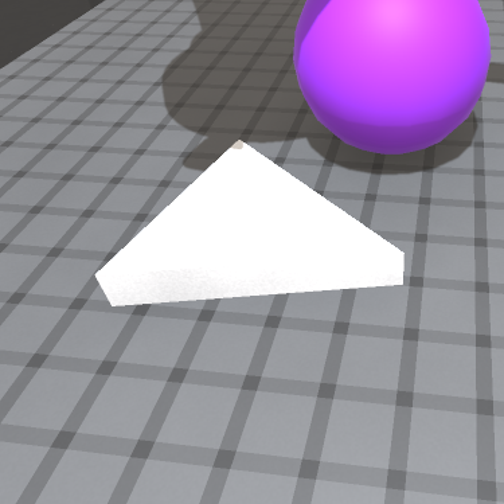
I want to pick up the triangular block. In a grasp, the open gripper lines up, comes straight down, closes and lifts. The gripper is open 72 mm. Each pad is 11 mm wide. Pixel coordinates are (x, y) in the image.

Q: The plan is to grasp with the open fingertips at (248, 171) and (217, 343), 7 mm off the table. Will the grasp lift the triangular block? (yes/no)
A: no
